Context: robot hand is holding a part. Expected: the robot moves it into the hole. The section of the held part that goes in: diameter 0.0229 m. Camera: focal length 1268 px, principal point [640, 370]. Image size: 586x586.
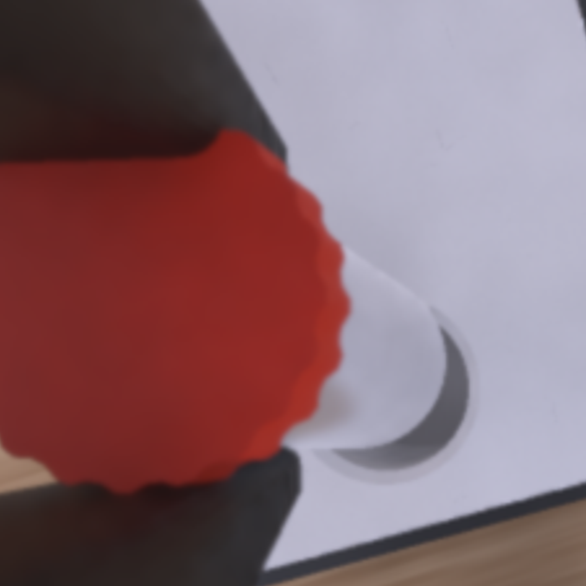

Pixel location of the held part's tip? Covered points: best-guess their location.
[360, 361]
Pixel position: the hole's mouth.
[384, 389]
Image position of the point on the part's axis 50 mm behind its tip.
[243, 327]
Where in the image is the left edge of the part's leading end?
[283, 361]
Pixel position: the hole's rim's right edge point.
[467, 389]
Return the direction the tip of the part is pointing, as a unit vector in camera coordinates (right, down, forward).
[0.00, 0.06, 1.00]
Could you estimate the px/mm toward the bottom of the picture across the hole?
6.8
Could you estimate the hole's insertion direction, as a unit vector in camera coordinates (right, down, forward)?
[-0.02, -0.05, 1.00]
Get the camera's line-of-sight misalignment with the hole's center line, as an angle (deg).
11.2°
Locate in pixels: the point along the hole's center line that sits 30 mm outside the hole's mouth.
[338, 405]
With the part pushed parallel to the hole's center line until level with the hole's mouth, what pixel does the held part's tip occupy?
[384, 356]
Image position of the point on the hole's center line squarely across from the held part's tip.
[360, 397]
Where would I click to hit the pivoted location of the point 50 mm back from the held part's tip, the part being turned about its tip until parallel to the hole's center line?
[250, 385]
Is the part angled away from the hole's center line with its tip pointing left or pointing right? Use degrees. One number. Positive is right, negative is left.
0.8
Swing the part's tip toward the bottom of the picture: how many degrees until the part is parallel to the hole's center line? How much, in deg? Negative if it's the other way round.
-6.2
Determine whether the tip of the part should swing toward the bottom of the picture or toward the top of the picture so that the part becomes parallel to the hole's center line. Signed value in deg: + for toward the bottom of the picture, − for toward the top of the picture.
-6.2
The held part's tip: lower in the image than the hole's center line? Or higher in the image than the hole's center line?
Higher
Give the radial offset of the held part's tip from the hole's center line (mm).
5 mm
